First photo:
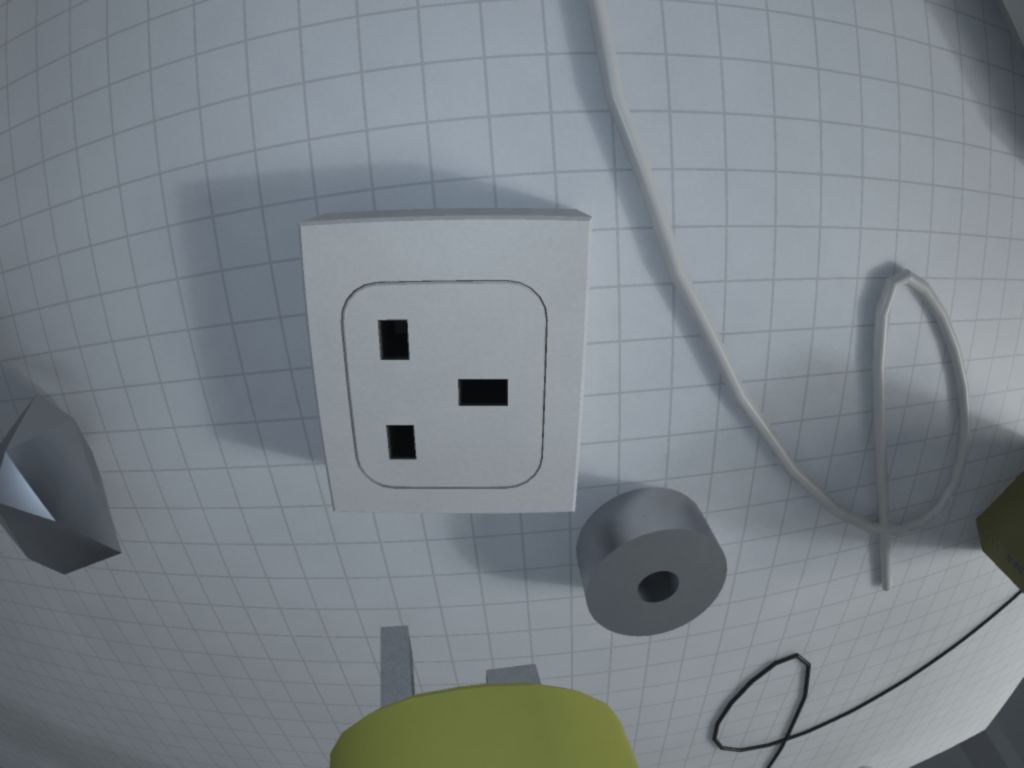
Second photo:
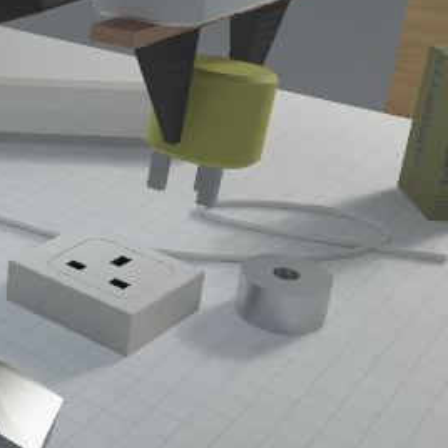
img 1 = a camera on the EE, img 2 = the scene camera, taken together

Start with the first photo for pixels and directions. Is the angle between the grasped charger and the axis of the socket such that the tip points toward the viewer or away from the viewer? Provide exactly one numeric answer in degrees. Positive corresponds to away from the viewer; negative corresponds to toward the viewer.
1

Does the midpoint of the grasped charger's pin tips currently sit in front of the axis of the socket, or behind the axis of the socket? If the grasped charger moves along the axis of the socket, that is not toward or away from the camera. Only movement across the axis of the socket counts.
Behind

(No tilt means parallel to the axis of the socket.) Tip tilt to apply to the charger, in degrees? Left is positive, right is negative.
-8°

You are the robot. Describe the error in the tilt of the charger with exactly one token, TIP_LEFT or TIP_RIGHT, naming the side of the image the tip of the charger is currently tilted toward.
TIP_LEFT
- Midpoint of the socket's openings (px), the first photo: (445, 392)
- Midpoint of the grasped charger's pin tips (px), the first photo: (464, 677)
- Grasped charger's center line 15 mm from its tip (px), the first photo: (476, 754)
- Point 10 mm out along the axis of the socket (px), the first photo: (441, 414)
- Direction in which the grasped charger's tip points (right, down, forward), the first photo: [-0.18, -0.37, 0.91]
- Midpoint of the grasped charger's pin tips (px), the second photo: (192, 193)
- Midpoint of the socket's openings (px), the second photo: (110, 266)
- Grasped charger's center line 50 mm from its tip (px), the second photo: (218, 68)
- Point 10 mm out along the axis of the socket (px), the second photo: (112, 245)
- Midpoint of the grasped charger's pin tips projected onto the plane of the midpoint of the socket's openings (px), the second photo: (179, 290)
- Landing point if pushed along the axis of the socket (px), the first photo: (469, 521)
